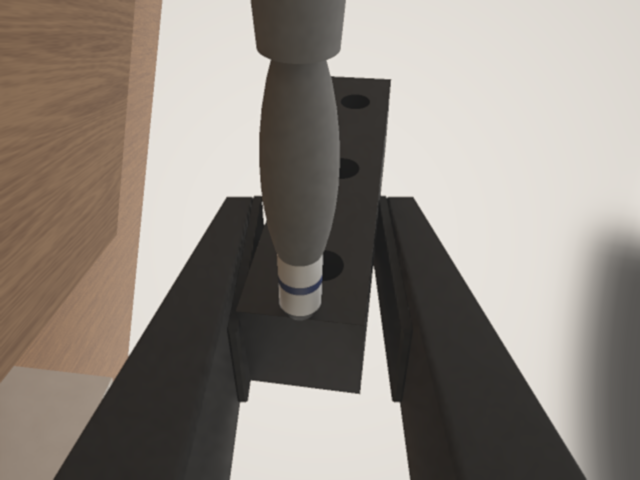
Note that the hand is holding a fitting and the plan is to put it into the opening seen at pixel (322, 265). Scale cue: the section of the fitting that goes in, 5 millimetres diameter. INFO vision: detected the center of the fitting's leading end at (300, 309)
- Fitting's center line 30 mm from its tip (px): (298, 70)
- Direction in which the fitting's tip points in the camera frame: [-0.02, 0.75, 0.66]
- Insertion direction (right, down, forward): [0.02, 0.72, 0.69]
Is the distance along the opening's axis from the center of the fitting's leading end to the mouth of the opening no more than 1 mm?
Yes
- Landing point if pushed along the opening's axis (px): (300, 310)
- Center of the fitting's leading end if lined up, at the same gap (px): (322, 263)
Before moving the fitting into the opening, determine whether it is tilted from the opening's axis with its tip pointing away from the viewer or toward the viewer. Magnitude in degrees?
Toward, 2 deg
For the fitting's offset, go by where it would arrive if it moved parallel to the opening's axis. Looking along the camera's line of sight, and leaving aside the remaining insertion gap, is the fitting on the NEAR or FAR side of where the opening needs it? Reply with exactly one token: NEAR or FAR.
NEAR
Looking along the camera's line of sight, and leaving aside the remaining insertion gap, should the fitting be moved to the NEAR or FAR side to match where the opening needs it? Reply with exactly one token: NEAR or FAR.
FAR
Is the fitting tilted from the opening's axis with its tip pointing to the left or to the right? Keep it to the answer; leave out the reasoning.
Left
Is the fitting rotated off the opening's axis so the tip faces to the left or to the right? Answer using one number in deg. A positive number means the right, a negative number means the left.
-3
